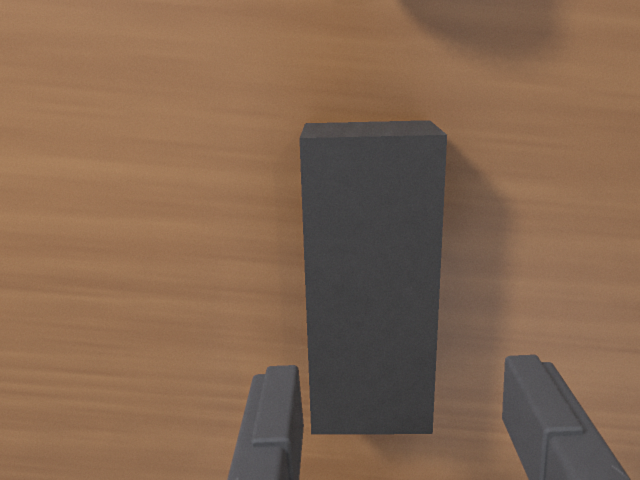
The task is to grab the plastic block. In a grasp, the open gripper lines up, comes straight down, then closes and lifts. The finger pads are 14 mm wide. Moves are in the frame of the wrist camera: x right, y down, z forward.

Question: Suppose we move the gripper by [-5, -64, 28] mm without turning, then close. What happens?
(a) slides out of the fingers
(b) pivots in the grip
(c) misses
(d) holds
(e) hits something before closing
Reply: d

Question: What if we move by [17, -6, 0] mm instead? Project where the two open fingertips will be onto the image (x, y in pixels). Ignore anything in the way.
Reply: [379, 368] and [582, 360]

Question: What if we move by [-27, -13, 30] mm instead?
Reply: [207, 320] and [368, 312]

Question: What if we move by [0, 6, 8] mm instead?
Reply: [302, 412] and [491, 404]
